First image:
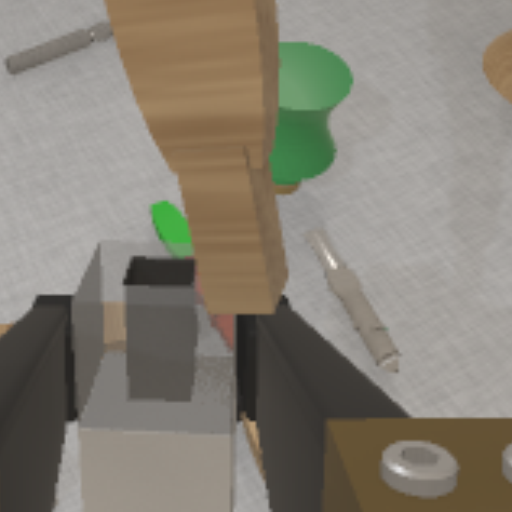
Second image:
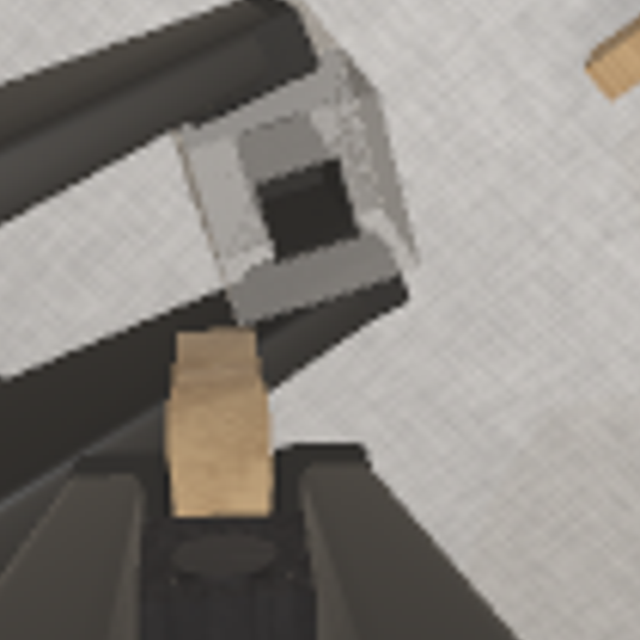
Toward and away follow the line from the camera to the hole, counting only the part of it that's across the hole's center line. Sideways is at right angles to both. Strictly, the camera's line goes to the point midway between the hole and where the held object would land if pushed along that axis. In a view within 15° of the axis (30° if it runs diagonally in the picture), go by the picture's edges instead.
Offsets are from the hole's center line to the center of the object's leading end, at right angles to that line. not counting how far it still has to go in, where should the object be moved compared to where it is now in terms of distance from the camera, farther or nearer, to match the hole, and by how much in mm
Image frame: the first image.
farther, 15.4 mm

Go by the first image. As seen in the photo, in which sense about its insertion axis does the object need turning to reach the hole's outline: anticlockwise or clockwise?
anticlockwise

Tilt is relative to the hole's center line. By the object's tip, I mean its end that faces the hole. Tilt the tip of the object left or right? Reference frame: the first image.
Left

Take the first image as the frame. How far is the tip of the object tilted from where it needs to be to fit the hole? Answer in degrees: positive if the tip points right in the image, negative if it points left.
+10.8°

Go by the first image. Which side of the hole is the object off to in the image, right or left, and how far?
Right, 11.7 mm

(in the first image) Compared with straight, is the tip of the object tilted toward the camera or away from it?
The tip is tilted 3.8° away from the camera.

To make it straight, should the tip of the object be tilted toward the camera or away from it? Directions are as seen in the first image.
The tip should be tilted 3.8° toward the camera.

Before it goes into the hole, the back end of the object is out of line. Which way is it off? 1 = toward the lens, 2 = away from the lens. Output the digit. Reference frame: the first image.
1
